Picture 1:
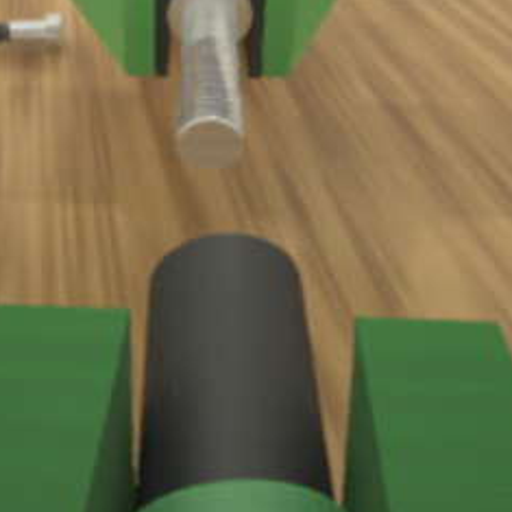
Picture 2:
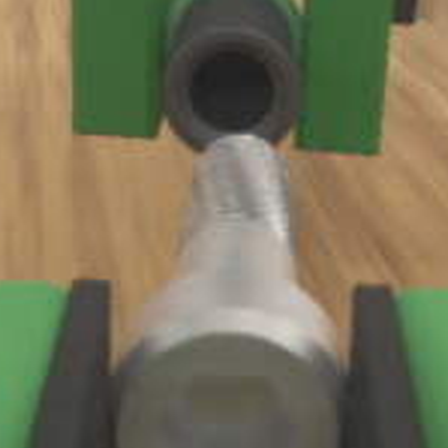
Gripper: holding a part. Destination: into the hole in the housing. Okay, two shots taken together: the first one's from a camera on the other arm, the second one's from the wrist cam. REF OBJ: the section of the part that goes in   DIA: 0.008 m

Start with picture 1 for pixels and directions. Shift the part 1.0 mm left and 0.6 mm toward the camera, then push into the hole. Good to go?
Not yet. That move goes the wrong way. Move the part 1.0 mm right and 0.6 mm toward the camera. Then slide it straight in.
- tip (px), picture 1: (210, 145)
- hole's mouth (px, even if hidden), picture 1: (225, 285)
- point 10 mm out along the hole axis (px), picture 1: (221, 203)
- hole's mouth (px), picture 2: (231, 96)
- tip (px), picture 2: (241, 180)
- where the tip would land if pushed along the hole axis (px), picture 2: (241, 103)
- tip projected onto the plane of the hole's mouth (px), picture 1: (214, 290)
